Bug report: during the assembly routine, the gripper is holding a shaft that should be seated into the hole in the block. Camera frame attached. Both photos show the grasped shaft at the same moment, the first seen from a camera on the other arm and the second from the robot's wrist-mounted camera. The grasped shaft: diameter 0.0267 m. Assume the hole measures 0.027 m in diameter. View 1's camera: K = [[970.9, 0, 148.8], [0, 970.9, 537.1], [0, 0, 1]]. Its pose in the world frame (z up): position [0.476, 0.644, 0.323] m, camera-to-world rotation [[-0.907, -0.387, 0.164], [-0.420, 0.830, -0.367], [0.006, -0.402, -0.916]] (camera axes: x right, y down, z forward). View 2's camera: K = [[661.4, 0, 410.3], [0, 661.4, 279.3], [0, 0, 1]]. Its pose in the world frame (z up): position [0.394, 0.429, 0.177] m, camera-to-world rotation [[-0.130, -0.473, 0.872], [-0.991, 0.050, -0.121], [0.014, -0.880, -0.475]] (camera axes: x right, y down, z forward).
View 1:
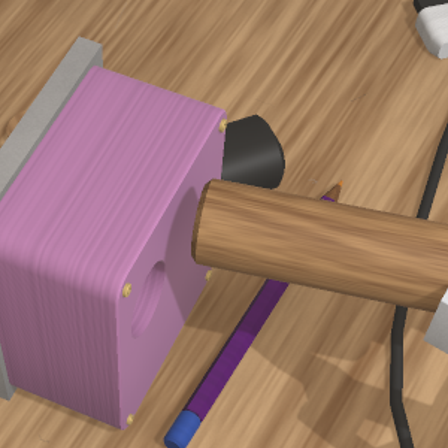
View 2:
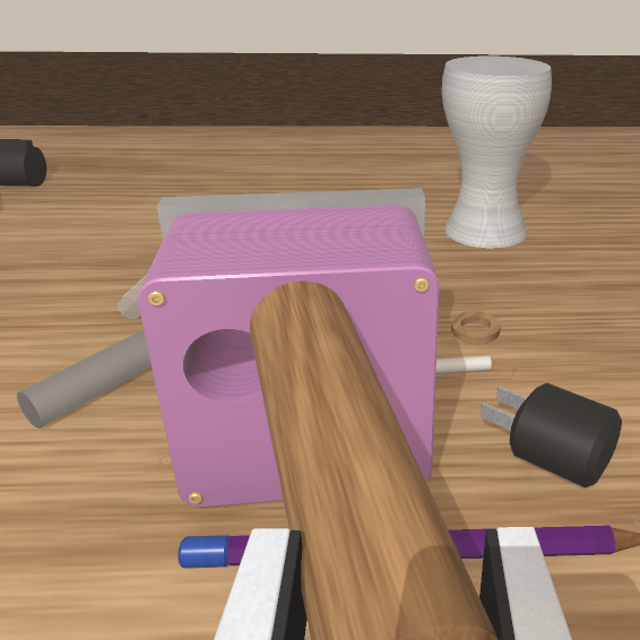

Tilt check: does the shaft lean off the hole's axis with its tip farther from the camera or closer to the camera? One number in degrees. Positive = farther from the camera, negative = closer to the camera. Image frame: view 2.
+2
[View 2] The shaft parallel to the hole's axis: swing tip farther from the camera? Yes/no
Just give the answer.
no
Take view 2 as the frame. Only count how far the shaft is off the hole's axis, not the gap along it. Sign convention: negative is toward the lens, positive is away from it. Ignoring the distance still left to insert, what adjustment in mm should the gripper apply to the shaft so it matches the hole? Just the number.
23.4
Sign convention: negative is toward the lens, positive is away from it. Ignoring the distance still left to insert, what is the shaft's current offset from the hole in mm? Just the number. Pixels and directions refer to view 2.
-23.4
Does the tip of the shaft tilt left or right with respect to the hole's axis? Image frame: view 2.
left
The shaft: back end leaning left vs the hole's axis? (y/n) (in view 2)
no
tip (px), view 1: (199, 220)
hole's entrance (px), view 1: (148, 300)
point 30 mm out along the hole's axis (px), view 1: (231, 331)
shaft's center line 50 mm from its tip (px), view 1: (353, 251)
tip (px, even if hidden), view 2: (298, 320)
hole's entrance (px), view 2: (230, 367)
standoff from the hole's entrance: 7.9 mm
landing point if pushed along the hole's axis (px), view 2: (298, 306)
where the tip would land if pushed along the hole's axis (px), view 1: (176, 212)
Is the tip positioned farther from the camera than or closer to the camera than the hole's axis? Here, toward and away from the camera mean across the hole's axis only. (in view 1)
closer
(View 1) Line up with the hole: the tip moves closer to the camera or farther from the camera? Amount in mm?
farther, 2.7 mm
